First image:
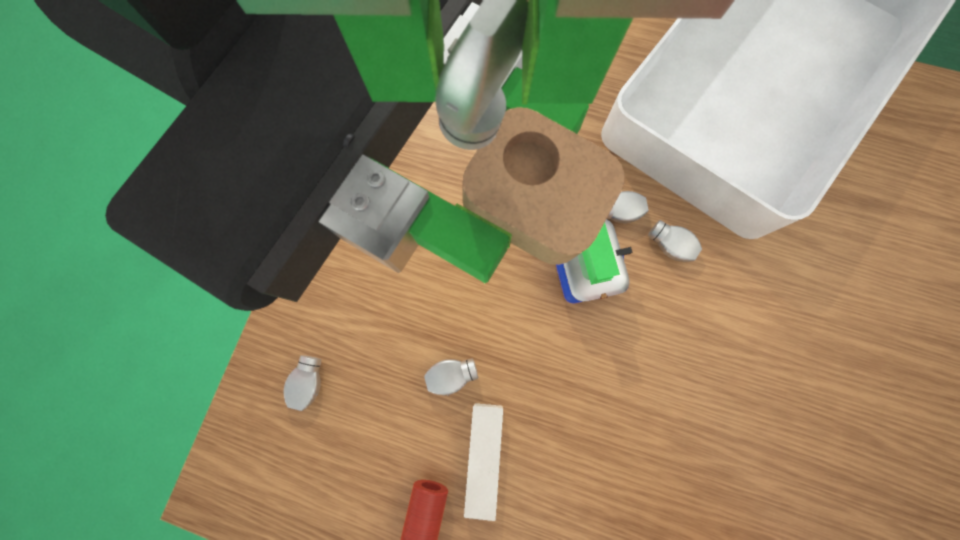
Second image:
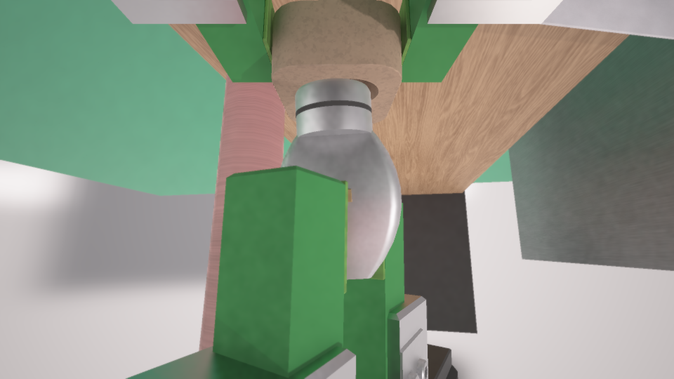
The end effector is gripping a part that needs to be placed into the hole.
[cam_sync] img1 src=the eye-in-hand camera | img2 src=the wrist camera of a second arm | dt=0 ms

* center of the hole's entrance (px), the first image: [531, 158]
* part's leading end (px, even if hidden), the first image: [468, 122]
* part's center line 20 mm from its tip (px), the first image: [480, 74]
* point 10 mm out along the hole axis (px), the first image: [537, 141]
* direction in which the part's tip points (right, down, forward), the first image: [-0.15, 0.16, 0.98]
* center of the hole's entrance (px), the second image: [349, 93]
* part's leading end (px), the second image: [332, 93]
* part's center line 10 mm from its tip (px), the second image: [335, 140]
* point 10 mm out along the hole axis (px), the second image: [349, 128]
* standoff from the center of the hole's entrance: 8 mm
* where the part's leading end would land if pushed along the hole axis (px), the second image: [332, 55]
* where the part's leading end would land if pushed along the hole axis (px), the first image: [468, 138]

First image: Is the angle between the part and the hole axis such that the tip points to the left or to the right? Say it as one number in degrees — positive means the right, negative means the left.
-6

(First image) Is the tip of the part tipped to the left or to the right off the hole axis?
left

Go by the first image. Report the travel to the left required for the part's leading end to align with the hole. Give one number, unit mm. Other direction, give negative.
-18

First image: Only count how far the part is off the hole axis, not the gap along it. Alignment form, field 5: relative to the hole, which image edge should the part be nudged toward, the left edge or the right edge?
Right edge

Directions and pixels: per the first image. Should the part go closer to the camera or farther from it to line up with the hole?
Closer

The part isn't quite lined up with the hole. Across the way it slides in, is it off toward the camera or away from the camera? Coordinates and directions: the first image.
away
